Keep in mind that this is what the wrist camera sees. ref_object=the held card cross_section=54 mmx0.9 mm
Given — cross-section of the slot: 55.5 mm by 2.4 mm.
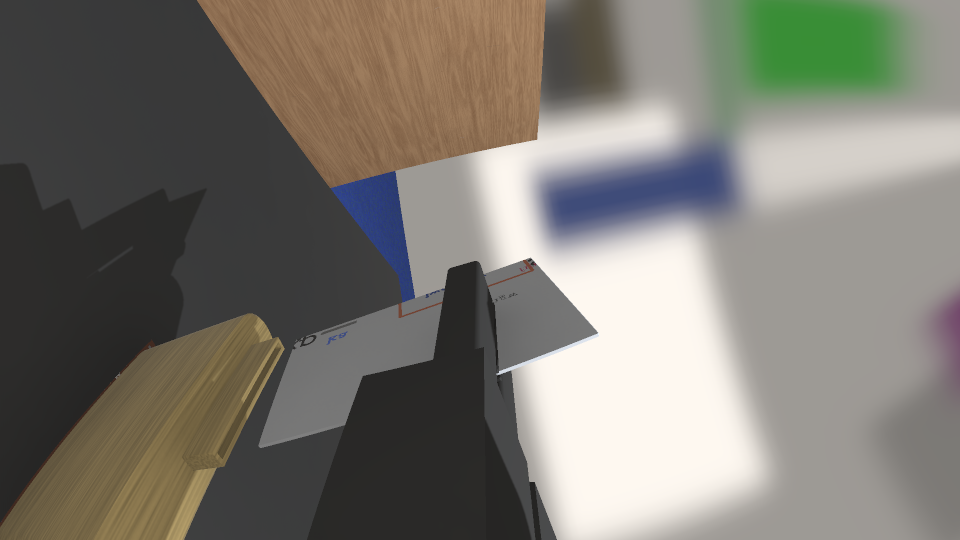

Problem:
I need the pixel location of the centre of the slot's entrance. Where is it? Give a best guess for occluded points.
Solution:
[253, 392]
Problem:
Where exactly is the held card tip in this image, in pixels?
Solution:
[279, 385]
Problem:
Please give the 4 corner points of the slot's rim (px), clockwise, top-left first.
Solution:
[278, 341], [281, 347], [222, 459], [217, 453]
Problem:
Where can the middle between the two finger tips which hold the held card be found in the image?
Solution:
[479, 311]
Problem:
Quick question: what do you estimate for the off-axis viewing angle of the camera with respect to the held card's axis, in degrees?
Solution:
63.5°
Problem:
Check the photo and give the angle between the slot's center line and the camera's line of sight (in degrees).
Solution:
54.6°
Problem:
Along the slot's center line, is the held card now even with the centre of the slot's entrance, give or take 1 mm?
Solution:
no
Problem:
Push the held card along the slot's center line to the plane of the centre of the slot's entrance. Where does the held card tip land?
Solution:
[254, 391]
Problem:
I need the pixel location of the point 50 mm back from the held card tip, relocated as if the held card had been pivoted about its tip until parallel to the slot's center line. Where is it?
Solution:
[438, 341]
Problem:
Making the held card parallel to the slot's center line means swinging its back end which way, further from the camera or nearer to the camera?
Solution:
nearer
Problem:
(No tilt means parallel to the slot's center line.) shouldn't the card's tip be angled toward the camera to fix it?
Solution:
no
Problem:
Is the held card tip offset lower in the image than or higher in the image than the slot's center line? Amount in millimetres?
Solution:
0.0 mm
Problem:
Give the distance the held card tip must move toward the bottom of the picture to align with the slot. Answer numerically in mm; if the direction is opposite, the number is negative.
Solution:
0.0
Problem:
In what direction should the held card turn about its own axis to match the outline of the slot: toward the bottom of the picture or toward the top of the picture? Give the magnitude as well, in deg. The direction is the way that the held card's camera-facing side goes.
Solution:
0.0°
